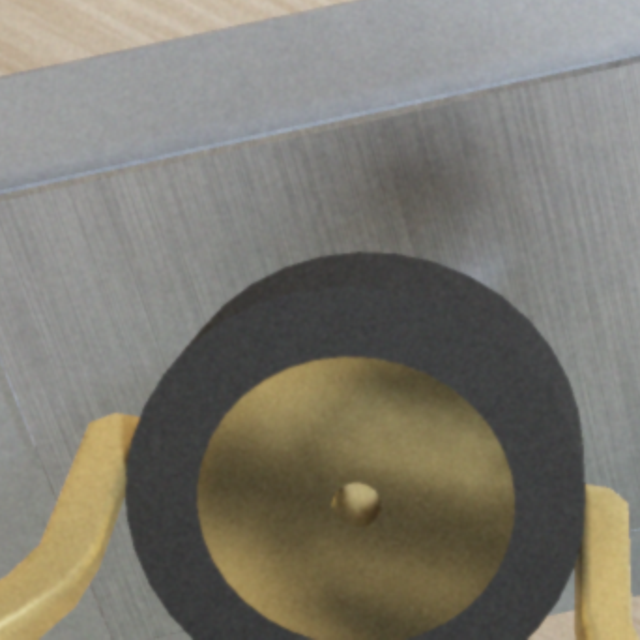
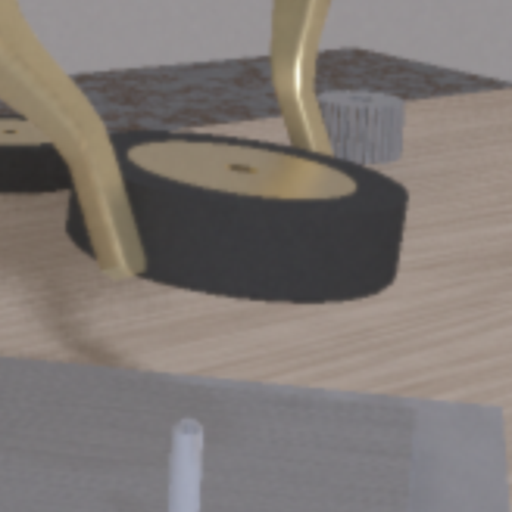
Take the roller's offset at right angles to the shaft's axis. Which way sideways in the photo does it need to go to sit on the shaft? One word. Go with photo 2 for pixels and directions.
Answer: left

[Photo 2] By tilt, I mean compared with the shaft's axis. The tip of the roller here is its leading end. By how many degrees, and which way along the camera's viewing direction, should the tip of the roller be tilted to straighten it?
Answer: 2° away from the camera

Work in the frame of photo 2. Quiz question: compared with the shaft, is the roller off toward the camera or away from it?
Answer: Away from it

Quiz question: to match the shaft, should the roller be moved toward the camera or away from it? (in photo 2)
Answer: Toward it

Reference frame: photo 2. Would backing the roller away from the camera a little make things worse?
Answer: Yes

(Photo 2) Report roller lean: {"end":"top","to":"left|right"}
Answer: {"end":"top","to":"right"}

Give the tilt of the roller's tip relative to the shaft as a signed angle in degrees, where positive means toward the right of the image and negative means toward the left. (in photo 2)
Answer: -5°
